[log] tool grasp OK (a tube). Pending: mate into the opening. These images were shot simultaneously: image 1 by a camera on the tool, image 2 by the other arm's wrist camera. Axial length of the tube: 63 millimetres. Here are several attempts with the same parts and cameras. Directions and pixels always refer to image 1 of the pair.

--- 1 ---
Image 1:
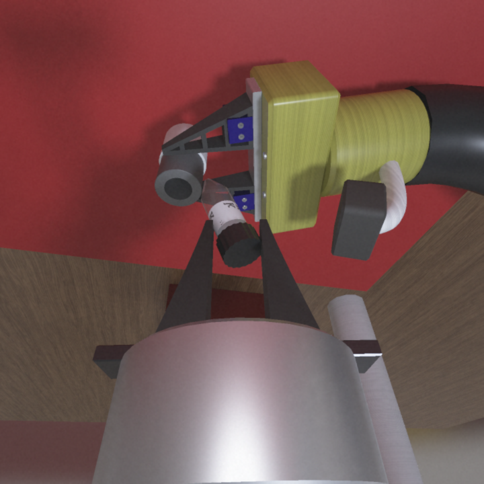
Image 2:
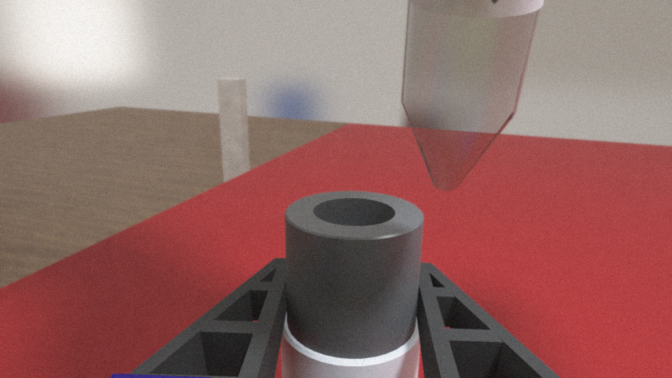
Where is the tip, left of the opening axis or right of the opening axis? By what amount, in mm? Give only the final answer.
right, 18.4 mm
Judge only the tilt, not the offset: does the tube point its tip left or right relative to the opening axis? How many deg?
left, 19°
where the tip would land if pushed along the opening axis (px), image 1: (208, 168)
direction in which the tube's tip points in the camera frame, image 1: [-0.36, -0.70, 0.62]

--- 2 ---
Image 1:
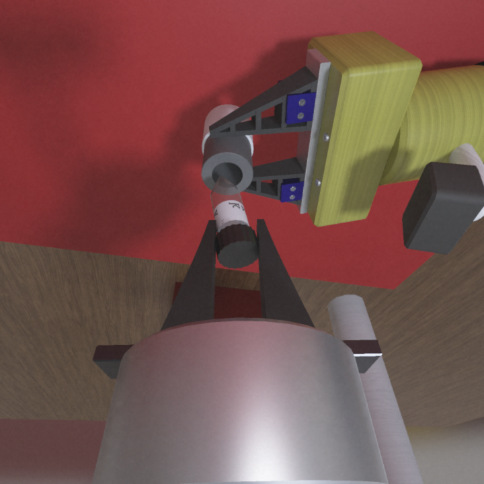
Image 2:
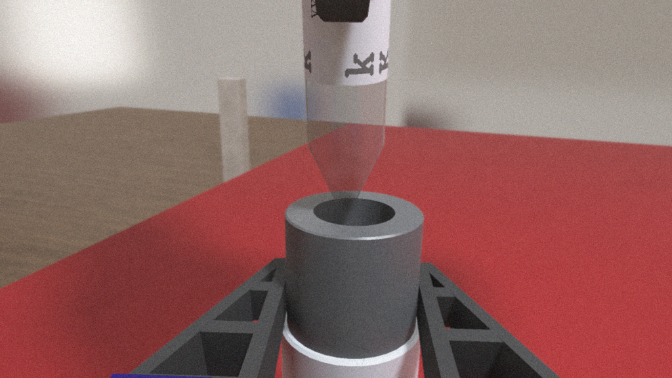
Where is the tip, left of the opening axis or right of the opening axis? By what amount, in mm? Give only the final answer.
left, 3.7 mm
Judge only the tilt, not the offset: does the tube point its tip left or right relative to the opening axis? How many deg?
left, 9°
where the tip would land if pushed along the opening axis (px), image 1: (221, 178)
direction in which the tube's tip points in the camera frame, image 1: [-0.19, -0.74, 0.64]
